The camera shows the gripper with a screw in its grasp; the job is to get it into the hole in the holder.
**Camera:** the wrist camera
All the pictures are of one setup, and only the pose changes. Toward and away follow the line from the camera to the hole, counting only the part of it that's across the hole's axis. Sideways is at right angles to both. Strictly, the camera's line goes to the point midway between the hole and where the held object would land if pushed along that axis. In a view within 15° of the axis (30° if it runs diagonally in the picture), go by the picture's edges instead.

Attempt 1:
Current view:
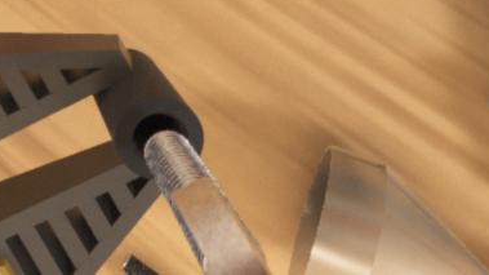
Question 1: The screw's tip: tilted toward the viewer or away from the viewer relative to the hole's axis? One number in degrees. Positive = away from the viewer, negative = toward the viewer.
0
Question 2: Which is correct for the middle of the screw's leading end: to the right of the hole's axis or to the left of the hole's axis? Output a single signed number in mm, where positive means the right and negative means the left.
0
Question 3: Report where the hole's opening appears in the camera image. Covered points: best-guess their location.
(159, 139)
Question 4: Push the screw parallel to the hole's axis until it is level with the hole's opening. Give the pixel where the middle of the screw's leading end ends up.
(159, 139)
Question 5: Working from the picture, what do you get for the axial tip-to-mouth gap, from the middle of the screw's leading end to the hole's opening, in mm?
4 mm

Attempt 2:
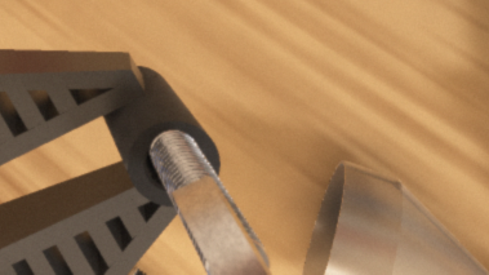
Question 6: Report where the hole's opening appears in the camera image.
(173, 164)
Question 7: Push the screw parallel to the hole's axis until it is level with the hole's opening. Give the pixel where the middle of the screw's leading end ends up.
(172, 150)
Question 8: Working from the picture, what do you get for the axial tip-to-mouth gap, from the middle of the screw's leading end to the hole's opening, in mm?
0 mm
